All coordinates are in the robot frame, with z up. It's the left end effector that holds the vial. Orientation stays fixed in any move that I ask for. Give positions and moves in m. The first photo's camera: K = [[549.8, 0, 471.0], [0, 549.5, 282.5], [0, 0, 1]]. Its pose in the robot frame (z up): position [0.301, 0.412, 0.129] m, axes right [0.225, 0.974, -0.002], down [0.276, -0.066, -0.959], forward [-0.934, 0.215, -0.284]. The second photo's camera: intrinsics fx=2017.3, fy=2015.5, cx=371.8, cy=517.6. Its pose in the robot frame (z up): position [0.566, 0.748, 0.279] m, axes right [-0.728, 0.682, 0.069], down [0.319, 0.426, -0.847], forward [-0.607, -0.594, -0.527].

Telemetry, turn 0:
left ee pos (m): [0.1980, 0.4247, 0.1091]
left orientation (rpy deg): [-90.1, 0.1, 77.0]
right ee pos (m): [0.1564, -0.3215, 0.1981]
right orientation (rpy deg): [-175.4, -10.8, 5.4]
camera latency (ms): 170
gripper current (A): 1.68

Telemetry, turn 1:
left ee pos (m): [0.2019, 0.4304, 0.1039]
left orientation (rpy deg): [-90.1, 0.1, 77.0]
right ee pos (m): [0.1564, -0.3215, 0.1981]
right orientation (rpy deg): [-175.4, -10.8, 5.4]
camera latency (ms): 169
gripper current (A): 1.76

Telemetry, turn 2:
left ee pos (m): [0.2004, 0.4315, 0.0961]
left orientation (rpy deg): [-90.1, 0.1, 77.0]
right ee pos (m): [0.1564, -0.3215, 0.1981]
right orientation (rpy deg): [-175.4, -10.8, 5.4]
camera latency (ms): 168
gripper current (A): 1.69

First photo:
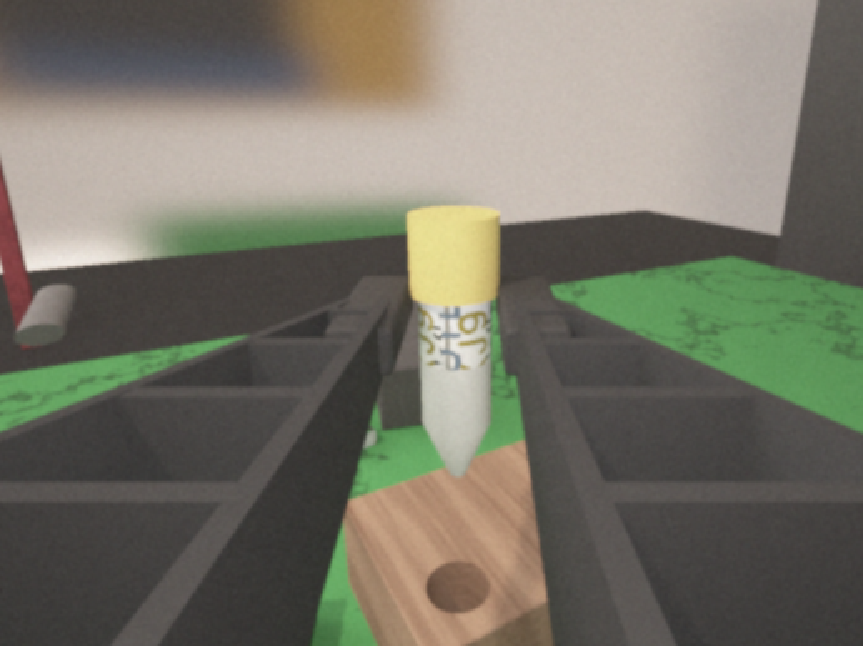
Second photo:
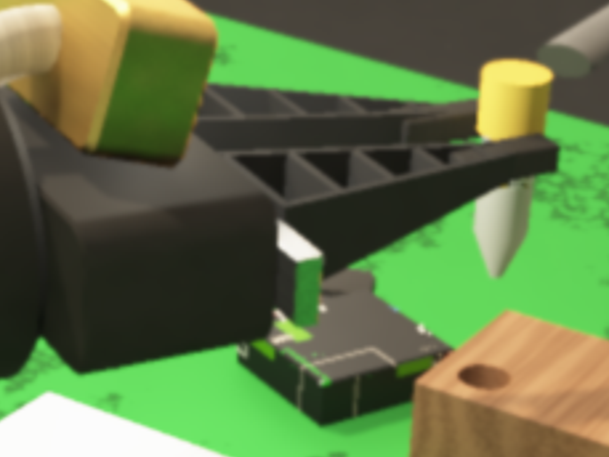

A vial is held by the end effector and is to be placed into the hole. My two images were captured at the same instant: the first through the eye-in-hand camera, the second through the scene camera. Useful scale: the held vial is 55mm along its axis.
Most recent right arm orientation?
[-175.4, -10.8, 5.4]
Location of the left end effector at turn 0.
[0.1980, 0.4247, 0.1091]
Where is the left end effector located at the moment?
[0.2004, 0.4315, 0.0961]
